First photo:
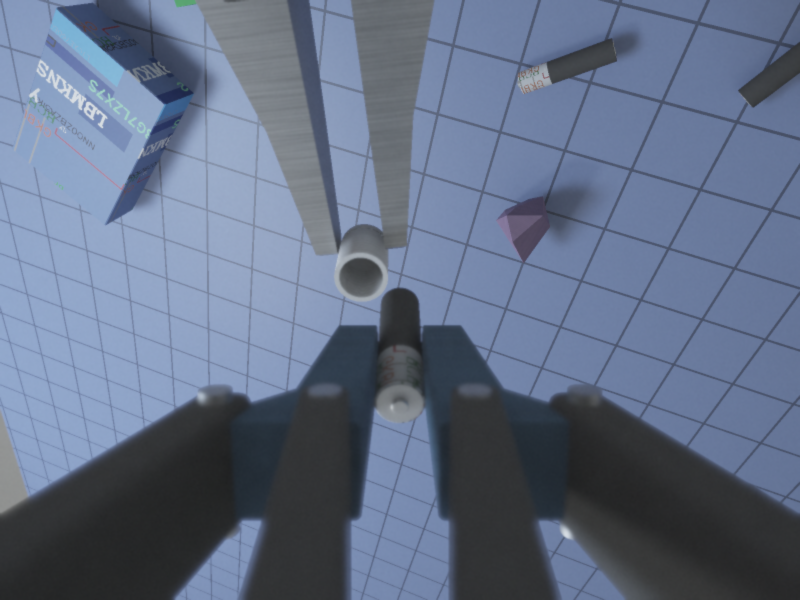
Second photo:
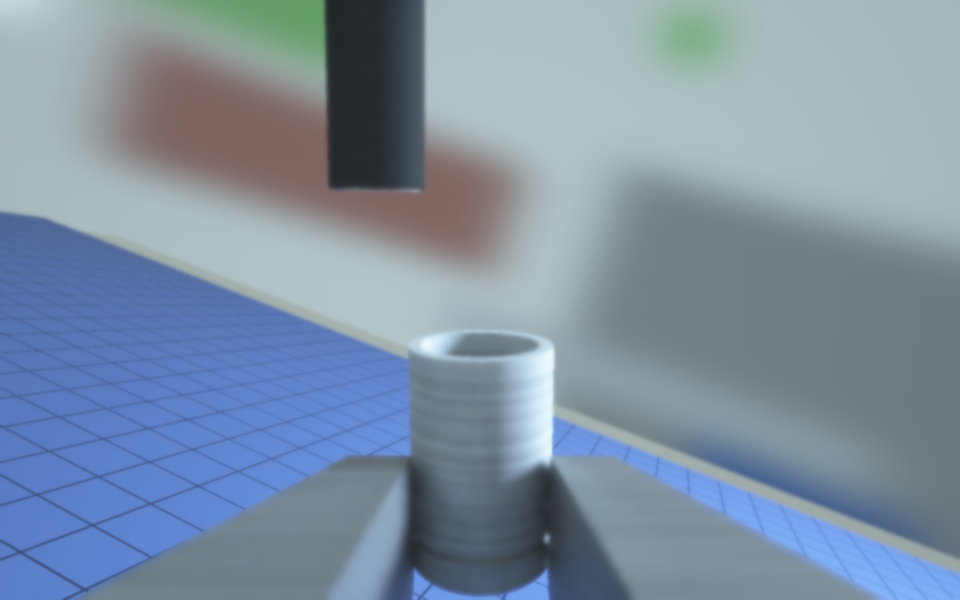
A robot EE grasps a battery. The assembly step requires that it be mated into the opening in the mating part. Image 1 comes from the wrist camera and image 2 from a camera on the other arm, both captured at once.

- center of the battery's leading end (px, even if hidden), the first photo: (399, 304)
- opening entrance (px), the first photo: (361, 277)
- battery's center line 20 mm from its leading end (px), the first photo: (399, 342)
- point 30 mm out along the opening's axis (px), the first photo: (355, 328)
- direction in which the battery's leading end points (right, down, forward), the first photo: [0.00, -0.46, 0.89]
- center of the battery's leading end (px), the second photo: (377, 191)
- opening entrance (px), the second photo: (480, 344)
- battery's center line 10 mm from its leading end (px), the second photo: (376, 97)
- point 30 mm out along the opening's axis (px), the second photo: (480, 64)
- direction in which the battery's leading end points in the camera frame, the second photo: [-0.01, 0.99, 0.14]
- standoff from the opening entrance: 16.9 mm
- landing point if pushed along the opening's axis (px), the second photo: (380, 341)
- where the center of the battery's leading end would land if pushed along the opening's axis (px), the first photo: (399, 277)

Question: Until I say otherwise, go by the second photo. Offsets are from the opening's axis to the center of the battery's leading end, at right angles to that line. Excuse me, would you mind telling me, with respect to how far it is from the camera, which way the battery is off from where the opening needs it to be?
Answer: Too far from the camera

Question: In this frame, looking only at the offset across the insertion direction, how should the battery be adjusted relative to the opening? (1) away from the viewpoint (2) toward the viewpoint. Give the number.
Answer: 2
